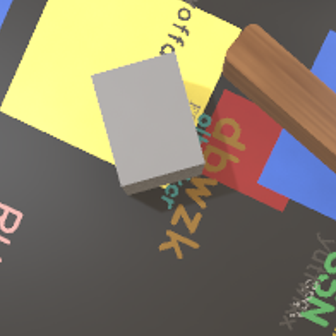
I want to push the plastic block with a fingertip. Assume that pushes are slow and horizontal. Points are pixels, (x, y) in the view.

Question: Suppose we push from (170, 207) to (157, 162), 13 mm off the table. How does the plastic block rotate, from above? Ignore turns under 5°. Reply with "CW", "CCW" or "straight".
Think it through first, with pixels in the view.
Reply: In the view, it goes mostly up.
The center of mass is at (149, 128).
The push's line passes through the center of mass.
Pushing up, through the center of mass, slides it with almost no turn.
Answer: straight
